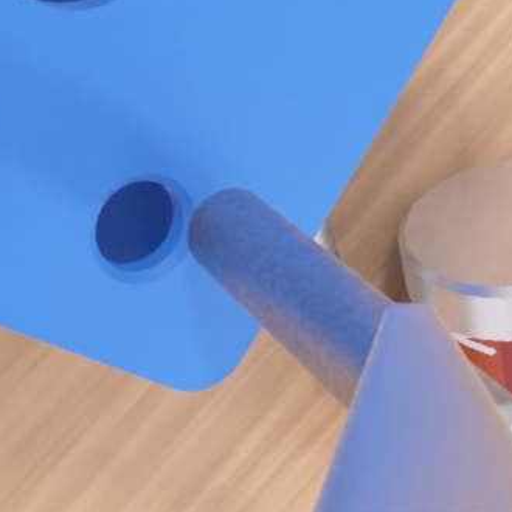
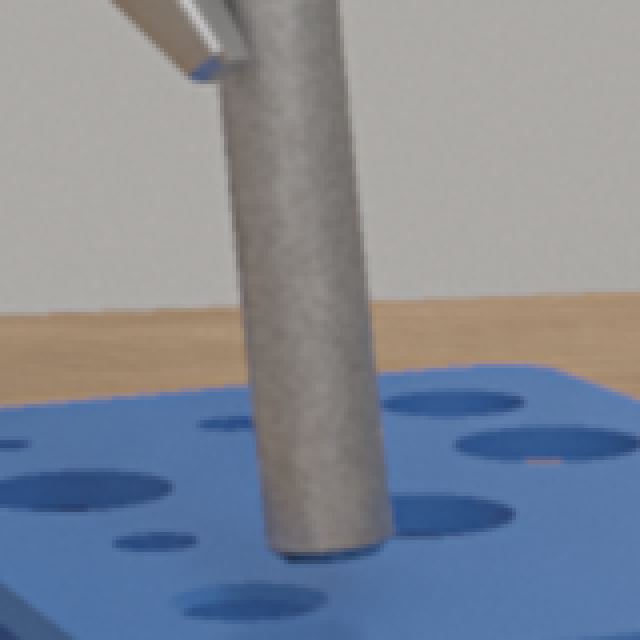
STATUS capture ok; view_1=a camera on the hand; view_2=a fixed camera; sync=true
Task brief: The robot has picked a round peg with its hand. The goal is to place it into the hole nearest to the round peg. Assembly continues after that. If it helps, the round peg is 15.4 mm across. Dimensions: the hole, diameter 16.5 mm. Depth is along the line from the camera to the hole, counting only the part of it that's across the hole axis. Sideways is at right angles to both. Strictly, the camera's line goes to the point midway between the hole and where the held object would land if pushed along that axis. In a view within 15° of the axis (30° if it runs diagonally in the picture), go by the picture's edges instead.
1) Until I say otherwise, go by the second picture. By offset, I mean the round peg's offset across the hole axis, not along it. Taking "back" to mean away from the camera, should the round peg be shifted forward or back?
back
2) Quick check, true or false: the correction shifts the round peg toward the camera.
False
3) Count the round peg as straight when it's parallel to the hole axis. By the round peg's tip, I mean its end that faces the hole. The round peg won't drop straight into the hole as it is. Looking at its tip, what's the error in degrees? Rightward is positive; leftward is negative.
+5°
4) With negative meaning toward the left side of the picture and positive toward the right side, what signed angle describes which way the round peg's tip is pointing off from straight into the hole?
+5°
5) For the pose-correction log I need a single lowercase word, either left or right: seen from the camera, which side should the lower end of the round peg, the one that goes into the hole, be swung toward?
left
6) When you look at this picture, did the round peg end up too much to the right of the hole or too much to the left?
right
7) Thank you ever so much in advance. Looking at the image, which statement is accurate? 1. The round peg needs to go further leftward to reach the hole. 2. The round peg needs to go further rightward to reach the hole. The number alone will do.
1
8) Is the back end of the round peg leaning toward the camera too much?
No
